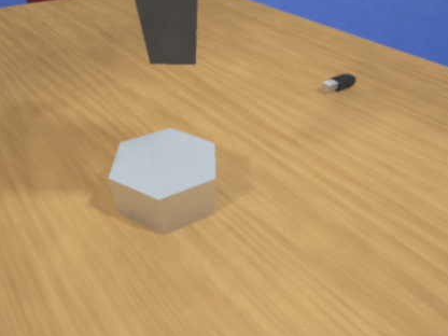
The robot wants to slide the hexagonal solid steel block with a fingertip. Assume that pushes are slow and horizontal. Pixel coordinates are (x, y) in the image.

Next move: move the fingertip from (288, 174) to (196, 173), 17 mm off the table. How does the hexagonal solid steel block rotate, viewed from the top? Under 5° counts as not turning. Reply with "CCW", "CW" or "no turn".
no turn
